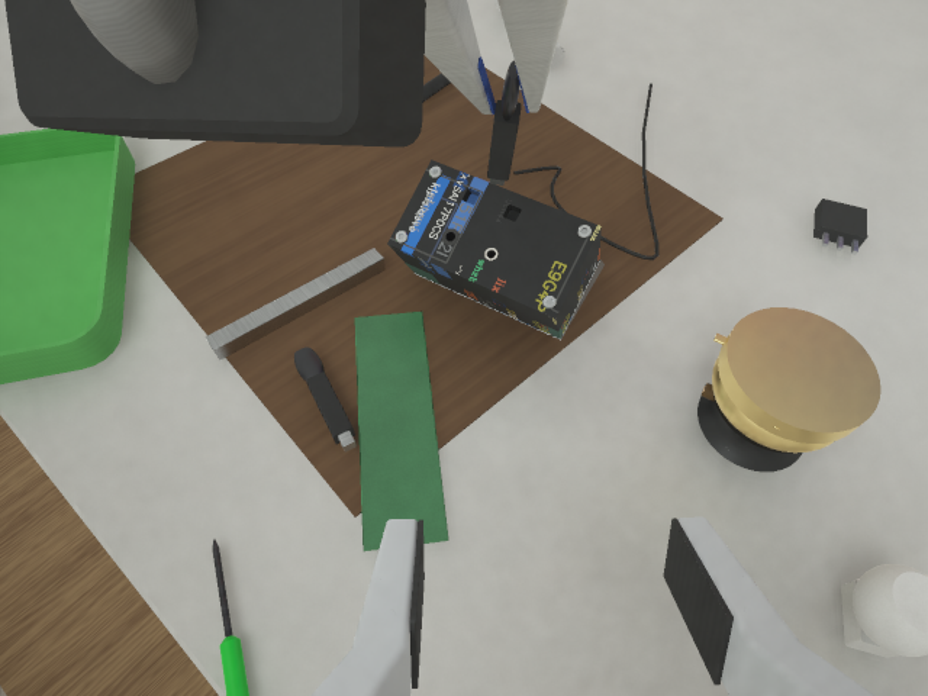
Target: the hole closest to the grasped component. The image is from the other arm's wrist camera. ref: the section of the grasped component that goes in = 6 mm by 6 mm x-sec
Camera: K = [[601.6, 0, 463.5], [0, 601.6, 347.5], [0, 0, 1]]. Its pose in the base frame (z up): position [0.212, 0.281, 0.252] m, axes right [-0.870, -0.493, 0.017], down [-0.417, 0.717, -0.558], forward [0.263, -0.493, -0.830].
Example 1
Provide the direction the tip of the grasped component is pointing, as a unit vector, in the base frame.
[0.14, -0.20, -0.97]
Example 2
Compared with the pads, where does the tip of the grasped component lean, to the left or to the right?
Left
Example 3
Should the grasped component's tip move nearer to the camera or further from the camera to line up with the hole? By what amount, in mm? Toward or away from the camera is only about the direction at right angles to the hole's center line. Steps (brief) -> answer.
Tip at [497, 179], hole at [512, 213]
Gap along the axis ≈ 29.1 mm
Pushed straight in, it lands at [507, 207]
Its miss has a component of 6.6 px further from the camera
Scale that way ≈ 2.01 px/mm
Offset = 6.6 / 2.01 = 3.3 mm
Answer: Nearer, 3.3 mm
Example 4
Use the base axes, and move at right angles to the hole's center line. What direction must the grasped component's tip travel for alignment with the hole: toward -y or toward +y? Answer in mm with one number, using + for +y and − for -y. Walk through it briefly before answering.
Move to the right ≈ 1.5 mm, along [-0.73, -0.61, 0.30]
Move further from the camera ≈ -3.3 mm, along [0.68, -0.66, 0.32]
y: 1.5 × -0.61 + -3.3 × -0.66 = 1.3 mm
Answer: 1.3
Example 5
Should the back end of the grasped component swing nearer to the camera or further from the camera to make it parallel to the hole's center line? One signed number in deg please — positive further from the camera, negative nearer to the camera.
-5
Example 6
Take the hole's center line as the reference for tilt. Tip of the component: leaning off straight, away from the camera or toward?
Toward
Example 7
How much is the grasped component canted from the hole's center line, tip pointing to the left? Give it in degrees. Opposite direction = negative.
16
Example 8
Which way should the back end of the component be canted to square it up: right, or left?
It should be canted left.
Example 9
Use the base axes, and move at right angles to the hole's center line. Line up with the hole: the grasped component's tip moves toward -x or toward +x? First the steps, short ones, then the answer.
Move to the right ≈ 1.5 mm, along [-0.73, -0.61, 0.30]
Move further from the camera ≈ -3.3 mm, along [0.68, -0.66, 0.32]
x: 1.5 × -0.73 + -3.3 × 0.68 = -3.3 mm
Answer: -x
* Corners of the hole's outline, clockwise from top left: [508, 203], [522, 209], [515, 222], [502, 216]
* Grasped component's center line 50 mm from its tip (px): [511, 89]
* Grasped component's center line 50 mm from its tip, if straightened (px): [475, 111]
